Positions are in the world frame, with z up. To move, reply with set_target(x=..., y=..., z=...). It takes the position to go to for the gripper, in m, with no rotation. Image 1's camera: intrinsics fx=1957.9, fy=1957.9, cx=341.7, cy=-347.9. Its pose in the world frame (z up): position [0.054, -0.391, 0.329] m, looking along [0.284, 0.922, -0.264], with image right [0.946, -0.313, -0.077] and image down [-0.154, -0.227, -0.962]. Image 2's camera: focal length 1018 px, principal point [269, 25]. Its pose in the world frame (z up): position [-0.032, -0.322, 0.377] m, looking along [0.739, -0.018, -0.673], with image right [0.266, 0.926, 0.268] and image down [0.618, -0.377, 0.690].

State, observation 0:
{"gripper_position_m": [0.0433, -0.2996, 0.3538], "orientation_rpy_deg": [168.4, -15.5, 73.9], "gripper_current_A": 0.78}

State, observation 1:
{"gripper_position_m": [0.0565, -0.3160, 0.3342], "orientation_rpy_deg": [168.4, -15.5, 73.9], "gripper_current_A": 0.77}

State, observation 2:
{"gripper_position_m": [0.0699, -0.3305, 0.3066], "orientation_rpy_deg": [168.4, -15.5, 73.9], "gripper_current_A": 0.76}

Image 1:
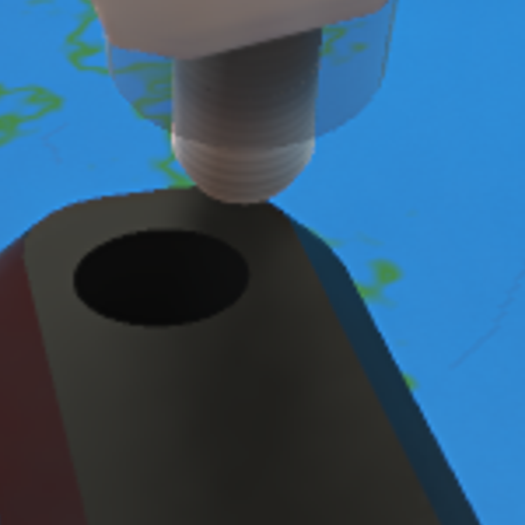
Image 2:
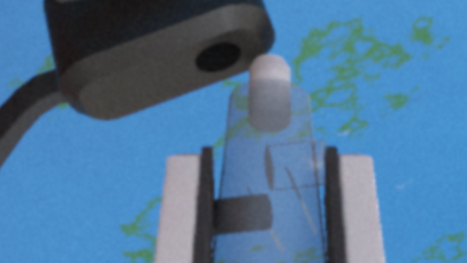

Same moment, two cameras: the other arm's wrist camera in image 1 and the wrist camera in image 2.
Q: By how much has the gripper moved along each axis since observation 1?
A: [0.0134, -0.0145, -0.0276]
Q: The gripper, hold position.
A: set_target(x=0.0699, y=-0.3305, z=0.3066)
